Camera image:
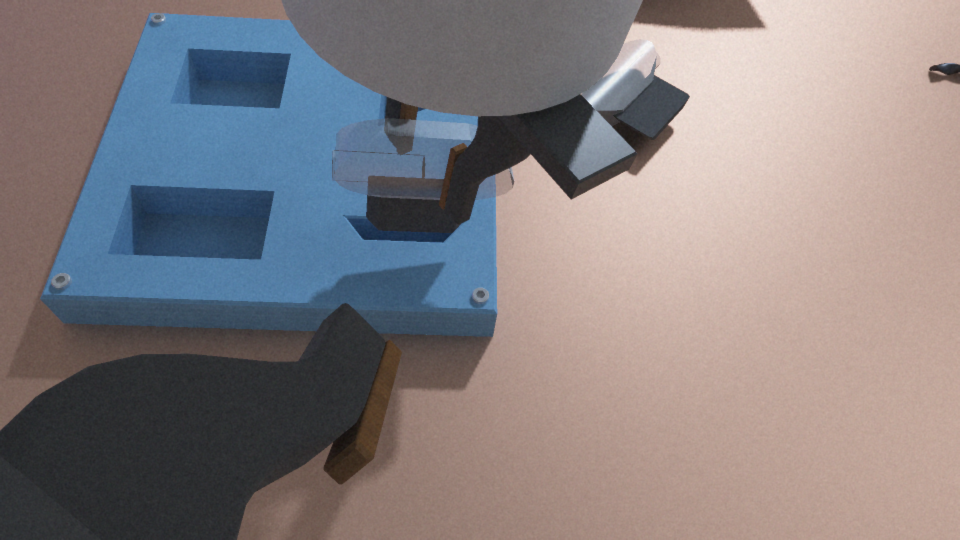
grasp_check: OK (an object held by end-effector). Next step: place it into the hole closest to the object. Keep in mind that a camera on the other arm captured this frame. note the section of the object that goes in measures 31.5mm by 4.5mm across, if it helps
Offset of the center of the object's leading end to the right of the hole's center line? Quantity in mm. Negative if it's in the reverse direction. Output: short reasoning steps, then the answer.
Leading end at (415, 226), hole at (403, 229)
Gap along the axis ≈ 10.3 mm
Pushed straight in, it lands at (416, 244)
Its miss has a component of 11.6 px right
Scale that way ≈ 3.01 px/mm
Offset = 11.6 / 3.01 = 3.9 mm
So: 3.9

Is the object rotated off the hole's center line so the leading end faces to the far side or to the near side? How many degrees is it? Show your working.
If it were straight, the object would be seen about 35° from end-on
It's seen about 43° from end-on
Its top leans 43 - 35 = 8° to the far side, so its leading end points to the near side
So: near side, 8 degrees

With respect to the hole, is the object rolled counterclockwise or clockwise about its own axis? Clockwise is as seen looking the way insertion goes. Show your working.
Across its leading end, its midline runs from (370, 225) to (459, 228)
Matched to the hole, that would run from (370, 222) to (460, 231)
So it's rolled about 5° counterclockwise
So: counterclockwise

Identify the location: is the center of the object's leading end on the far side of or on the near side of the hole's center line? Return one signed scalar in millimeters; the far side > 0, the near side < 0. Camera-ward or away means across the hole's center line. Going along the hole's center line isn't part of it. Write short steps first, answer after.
Leading end at (415, 226), hole at (403, 229)
Gap along the axis ≈ 10.3 mm
Pushed straight in, it lands at (416, 244)
Its miss has a component of 15.4 px to the near side
Scale that way ≈ 2.48 px/mm
Offset = 15.4 / 2.48 = 6.2 mm
So: -6.2

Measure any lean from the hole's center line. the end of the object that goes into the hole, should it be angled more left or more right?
right

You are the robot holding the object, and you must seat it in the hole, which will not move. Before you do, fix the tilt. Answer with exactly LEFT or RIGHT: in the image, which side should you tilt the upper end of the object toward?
LEFT

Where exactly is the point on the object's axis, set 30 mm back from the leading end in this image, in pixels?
(425, 156)

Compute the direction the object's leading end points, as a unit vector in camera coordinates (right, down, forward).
[-0.16, 0.63, 0.76]

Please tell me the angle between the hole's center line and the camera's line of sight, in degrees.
35 degrees

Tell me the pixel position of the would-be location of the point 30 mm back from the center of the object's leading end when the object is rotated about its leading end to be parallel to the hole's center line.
(414, 166)

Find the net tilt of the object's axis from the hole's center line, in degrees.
10 degrees
